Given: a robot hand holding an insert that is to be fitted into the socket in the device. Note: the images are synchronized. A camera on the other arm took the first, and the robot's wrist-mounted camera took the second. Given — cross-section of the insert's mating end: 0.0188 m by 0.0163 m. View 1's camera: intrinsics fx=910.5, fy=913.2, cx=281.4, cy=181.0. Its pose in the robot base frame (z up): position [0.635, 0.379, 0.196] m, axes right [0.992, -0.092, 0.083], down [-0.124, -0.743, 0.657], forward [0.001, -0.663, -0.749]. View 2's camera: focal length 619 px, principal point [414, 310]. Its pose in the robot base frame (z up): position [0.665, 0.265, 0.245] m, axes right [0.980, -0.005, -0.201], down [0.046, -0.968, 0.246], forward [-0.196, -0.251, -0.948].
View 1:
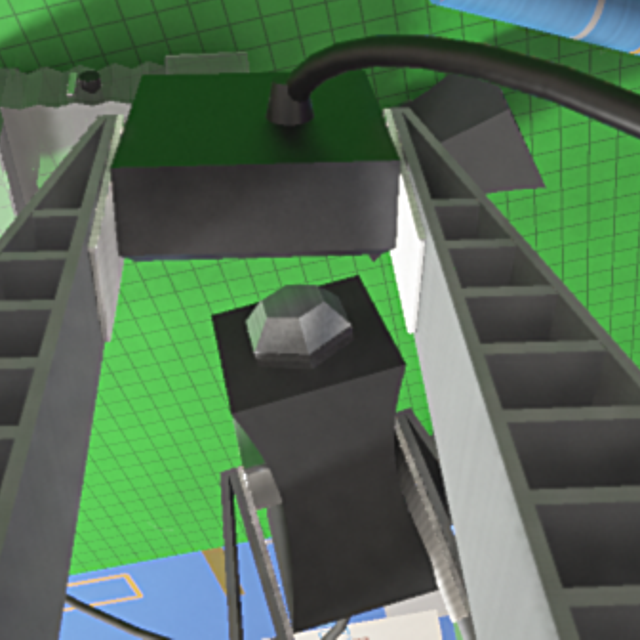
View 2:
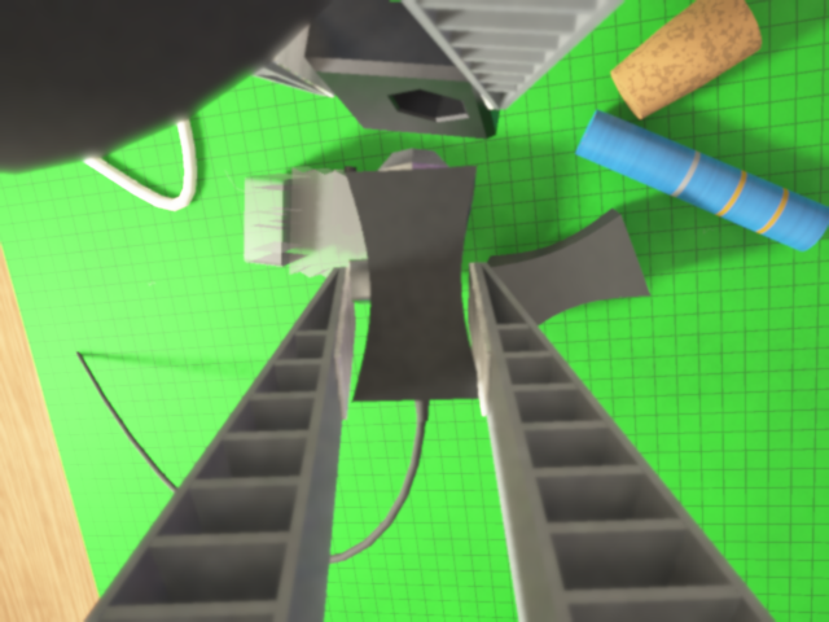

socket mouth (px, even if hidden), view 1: [290, 207]
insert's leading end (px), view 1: [292, 300]
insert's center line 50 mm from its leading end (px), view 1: [344, 523]
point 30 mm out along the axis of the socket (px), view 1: [291, 359]
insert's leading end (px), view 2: [414, 155]
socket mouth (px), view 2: [428, 106]
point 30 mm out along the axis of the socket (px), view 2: [409, 226]
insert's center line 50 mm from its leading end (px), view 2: [421, 367]
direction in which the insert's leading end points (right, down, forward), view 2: [-0.03, -1.00, 0.06]
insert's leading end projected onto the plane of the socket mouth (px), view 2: [423, 97]
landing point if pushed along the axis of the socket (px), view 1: [291, 224]

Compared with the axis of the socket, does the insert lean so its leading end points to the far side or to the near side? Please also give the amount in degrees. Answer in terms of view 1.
near side, 1 degree

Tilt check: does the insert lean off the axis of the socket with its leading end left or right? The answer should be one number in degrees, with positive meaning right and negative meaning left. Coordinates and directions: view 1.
-11

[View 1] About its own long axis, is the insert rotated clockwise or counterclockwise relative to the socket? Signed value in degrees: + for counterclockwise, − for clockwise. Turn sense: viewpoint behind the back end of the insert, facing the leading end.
-8

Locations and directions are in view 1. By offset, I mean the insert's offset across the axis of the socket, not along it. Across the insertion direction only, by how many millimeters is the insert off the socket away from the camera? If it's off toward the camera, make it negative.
-6 mm

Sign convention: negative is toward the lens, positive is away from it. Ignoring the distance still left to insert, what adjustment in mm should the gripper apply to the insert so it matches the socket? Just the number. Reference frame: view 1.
6

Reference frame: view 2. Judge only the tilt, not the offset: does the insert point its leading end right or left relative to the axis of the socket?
left

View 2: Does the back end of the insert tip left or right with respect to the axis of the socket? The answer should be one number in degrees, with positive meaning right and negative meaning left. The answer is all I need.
+11
